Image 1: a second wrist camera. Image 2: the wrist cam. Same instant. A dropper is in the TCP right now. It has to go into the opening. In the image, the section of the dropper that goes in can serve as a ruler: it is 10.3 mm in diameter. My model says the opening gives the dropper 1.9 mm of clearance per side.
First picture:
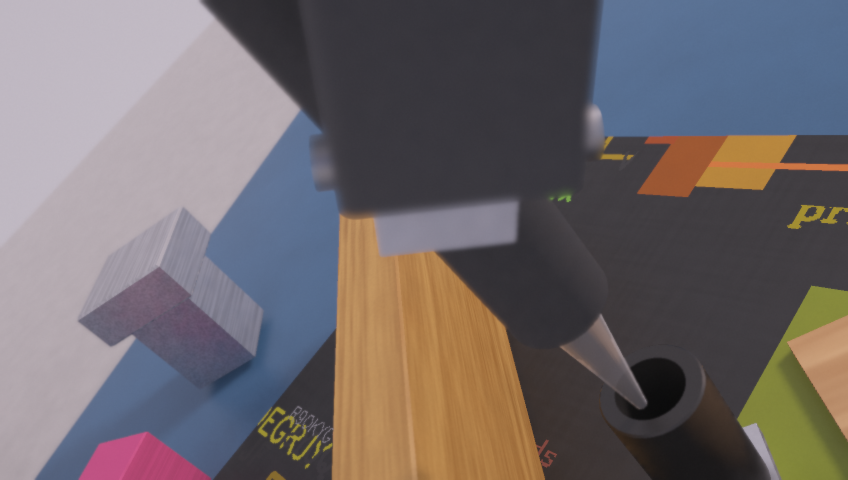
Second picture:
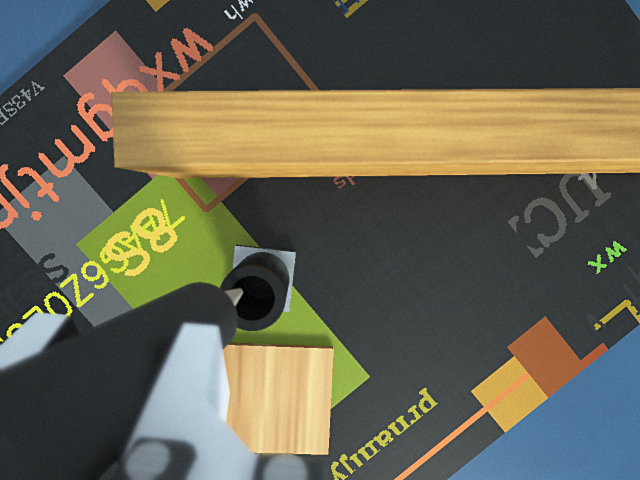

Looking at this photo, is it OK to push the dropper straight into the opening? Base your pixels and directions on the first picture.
Not yet. Tilt the dropper's back end 7 deg away from the camera, pivoting on its tip. Shift the dropper 0.3 cm right and 0.3 cm away from the camera. Then slide it straight in.
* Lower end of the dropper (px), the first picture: (641, 403)
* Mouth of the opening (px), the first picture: (649, 388)
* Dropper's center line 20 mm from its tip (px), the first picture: (595, 348)
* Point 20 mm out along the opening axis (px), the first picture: (602, 322)
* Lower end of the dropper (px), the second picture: (239, 291)
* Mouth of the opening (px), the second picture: (251, 298)
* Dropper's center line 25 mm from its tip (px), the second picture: (214, 309)
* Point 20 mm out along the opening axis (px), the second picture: (243, 313)
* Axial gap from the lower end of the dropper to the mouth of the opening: 0.1 cm
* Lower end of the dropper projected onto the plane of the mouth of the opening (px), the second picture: (240, 291)
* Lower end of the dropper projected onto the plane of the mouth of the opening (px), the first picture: (644, 407)
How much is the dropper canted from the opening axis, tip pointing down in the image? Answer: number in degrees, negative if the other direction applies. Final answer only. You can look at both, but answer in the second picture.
1
